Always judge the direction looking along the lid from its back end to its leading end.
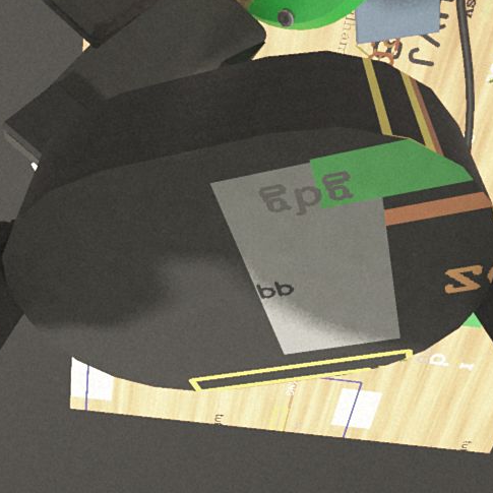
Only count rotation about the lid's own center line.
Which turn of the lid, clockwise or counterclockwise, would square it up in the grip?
Clockwise
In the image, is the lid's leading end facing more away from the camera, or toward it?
Away
